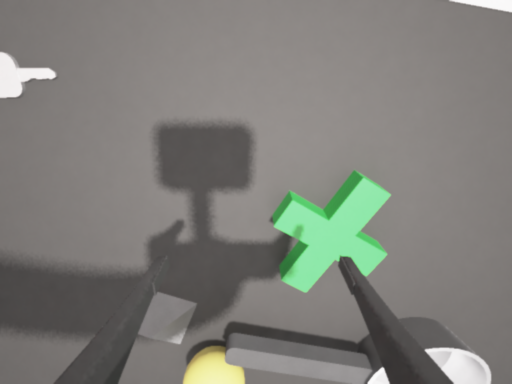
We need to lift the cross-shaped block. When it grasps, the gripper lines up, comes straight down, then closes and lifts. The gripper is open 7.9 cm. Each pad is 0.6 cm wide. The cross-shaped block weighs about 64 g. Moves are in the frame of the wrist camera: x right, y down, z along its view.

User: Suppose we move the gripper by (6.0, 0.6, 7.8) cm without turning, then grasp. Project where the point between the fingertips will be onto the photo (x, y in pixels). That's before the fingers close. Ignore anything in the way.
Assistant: (333, 242)

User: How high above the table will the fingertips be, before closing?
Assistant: 1.5 cm

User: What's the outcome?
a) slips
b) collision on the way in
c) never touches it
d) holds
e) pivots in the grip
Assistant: d
